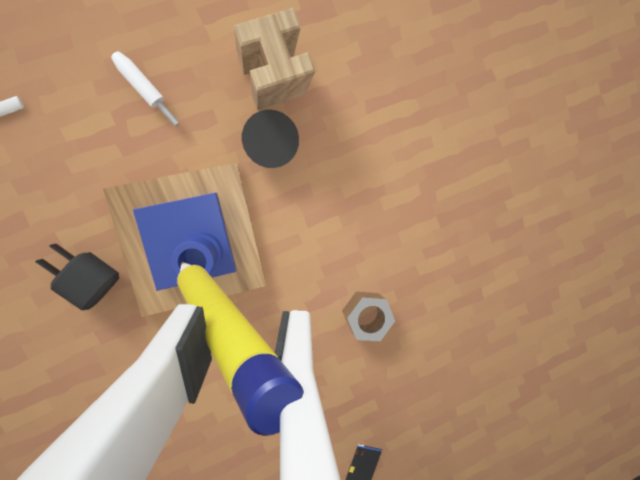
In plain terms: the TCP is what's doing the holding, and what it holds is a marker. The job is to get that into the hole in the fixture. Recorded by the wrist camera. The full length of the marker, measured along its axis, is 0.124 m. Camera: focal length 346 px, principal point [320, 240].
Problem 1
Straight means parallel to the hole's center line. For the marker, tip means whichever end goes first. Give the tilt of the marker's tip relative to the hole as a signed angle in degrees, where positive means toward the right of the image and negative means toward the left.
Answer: -19°
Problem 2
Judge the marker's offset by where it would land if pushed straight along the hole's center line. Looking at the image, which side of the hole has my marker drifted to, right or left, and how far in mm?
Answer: Left, 1.3 mm
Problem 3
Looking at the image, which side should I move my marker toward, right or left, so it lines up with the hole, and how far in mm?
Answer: Right, 1.3 mm
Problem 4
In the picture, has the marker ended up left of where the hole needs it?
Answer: Yes
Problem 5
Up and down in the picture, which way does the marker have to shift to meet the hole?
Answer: Down
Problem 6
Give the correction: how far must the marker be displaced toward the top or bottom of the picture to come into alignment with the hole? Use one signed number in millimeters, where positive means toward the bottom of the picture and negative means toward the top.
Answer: +2.2 mm
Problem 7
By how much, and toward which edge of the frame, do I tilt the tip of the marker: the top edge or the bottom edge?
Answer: 4° toward the bottom edge
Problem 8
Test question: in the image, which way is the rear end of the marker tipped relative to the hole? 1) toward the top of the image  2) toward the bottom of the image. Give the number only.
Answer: 2
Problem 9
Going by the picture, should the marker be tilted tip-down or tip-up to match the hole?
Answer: tip-down
